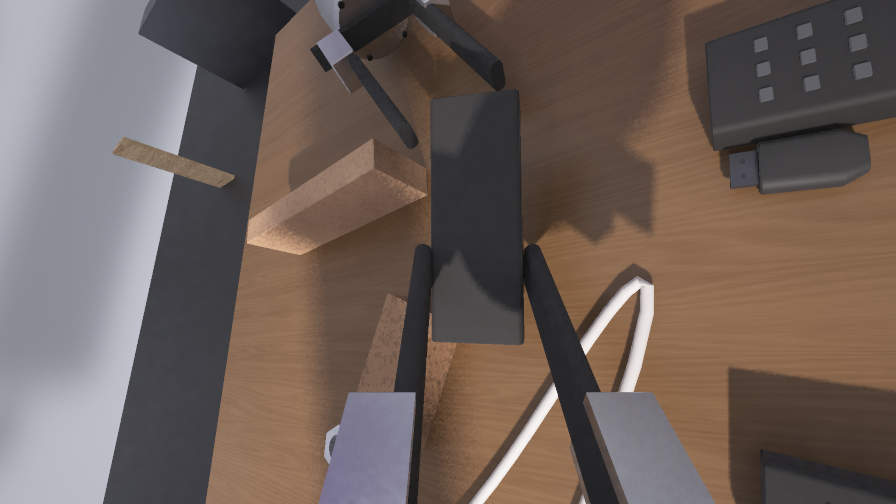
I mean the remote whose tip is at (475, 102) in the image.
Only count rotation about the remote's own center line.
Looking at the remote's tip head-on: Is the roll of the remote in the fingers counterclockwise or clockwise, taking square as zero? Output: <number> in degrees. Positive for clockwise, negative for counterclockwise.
13.4
